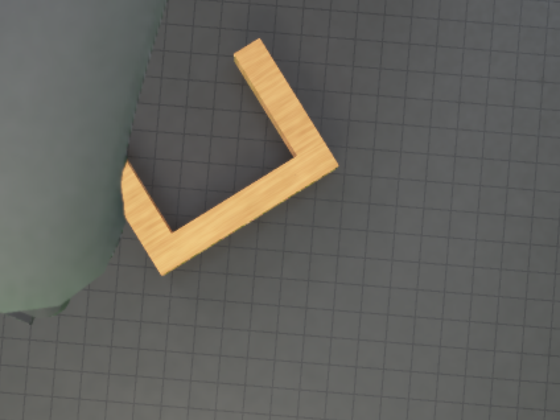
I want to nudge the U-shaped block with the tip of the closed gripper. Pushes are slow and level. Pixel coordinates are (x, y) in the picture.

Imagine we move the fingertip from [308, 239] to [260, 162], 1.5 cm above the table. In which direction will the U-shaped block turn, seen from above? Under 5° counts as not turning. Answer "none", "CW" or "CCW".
CCW
